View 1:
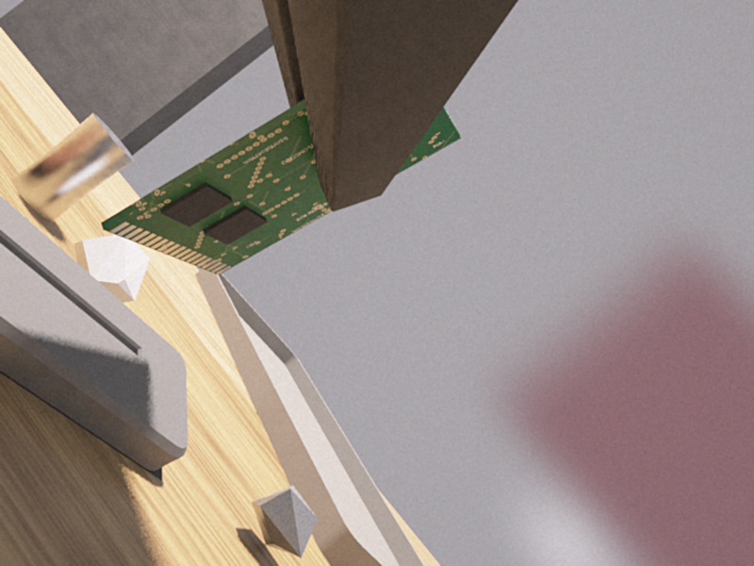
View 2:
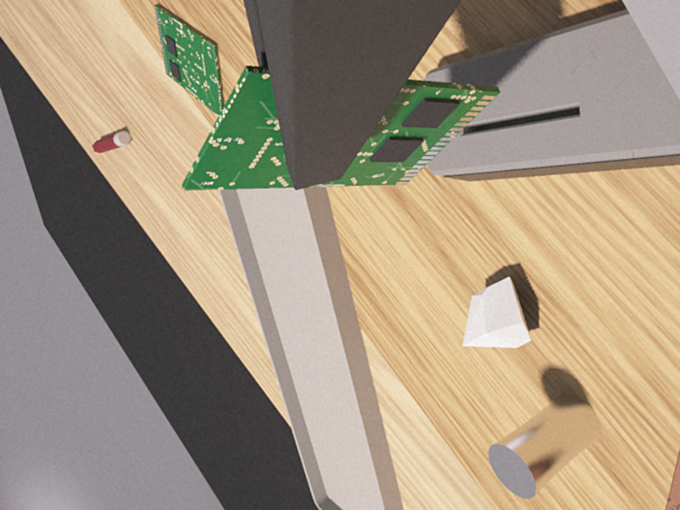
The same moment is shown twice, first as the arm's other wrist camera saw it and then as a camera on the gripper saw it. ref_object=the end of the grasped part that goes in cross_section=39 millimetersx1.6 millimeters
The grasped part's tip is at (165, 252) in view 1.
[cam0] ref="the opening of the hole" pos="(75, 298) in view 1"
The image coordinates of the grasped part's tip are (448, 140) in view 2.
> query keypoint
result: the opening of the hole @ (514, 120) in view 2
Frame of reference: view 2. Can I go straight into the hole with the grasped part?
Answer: Not yet. Tilt the grasped part's back end 2° further from the camera, pivoting on its tip. Roll it 29° clockwise, as seen from its back end. Move the grasped part 4.6 mm toward the top of the picture and 3.1 mm nearer to the camera. Then guide it straight in.
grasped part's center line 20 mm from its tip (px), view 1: (248, 204)
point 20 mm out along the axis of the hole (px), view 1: (158, 251)
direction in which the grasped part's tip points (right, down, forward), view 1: [-0.86, 0.46, 0.20]
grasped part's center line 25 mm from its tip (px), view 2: (365, 138)
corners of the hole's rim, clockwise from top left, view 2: (461, 126), (577, 104), (578, 114), (461, 134)
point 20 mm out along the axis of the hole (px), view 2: (454, 120)
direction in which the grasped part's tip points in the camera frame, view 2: [0.83, -0.08, 0.55]
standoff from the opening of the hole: 18.9 mm
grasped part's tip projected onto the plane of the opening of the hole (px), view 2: (504, 139)
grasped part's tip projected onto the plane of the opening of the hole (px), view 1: (89, 294)

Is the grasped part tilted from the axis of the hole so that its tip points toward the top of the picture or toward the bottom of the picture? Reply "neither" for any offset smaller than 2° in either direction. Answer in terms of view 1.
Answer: neither

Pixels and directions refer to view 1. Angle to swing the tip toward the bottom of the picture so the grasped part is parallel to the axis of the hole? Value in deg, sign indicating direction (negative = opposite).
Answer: -1

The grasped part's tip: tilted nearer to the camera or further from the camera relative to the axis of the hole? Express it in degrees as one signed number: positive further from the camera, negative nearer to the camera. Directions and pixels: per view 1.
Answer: 2

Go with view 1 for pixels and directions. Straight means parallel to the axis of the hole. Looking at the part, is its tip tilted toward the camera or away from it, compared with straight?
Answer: away
